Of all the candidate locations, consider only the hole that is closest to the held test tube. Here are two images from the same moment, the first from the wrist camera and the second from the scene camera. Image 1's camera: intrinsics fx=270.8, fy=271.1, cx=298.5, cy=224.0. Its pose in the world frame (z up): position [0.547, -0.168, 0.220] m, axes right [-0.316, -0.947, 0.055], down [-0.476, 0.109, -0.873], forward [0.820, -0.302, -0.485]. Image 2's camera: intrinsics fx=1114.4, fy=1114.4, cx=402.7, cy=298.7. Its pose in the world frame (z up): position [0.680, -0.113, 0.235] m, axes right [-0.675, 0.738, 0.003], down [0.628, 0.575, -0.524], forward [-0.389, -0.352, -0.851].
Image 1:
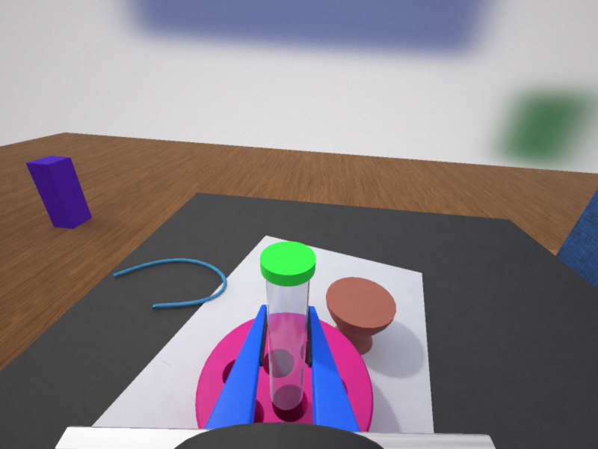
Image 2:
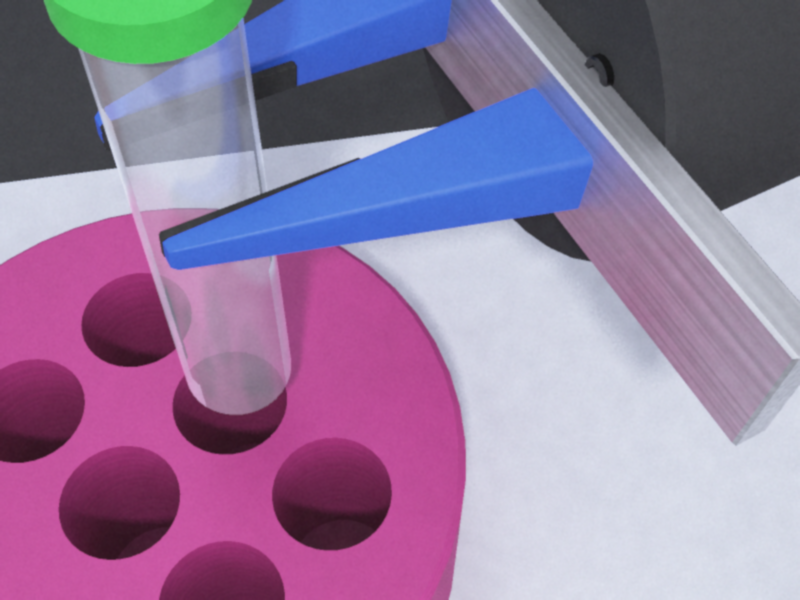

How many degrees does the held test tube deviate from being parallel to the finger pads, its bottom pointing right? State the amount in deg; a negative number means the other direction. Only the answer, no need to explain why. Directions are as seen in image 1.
1

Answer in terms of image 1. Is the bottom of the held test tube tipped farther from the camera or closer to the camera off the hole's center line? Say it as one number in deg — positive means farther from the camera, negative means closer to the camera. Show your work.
Bottom at (286,393)
50 mm back along its center line: (287,334)
If it were straight, that would be at (290,334)
The difference has a component of 0.8 px closer to the camera
At about 1.74 px/mm, that's 0.8 / 1.74 = 0.5 mm
Its upper end leans asin(0.5 / 50) = 1° that way, so its bottom points farther from the camera
Final answer: 1

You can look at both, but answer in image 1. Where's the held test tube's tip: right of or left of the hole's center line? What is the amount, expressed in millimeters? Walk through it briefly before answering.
Bottom at (286,393), hole at (290,402)
Gap along the axis ≈ 14.6 mm
Pushed straight in, it lands at (285,407)
Its miss has a component of 3.8 px left
Scale that way ≈ 1.65 px/mm
Offset = 3.8 / 1.65 = 2.3 mm
Final answer: 2.3 mm left

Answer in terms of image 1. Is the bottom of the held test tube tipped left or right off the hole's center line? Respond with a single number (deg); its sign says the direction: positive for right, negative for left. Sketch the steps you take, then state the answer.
Bottom at (286,393)
50 mm back along its center line: (287,334)
If it were straight, that would be at (290,334)
The difference has a component of 2.7 px left
At about 2.06 px/mm, that's 2.7 / 2.06 = 1.3 mm
Its upper end leans asin(1.3 / 50) = 1° that way, so its bottom points right
Final answer: 1

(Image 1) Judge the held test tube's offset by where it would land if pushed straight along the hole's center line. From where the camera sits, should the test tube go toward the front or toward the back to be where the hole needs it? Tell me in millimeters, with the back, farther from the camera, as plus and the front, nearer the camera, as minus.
+2.8 mm
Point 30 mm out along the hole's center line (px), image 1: (292,372)
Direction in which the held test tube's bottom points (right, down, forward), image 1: [-0.03, 0.87, 0.49]
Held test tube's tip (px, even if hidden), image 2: (239,369)
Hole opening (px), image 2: (229,401)
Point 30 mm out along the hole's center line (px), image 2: (206,321)
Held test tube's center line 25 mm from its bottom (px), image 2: (222,297)
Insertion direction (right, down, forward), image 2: [0.00, 0.52, 0.85]
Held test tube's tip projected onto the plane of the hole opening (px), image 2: (248,405)
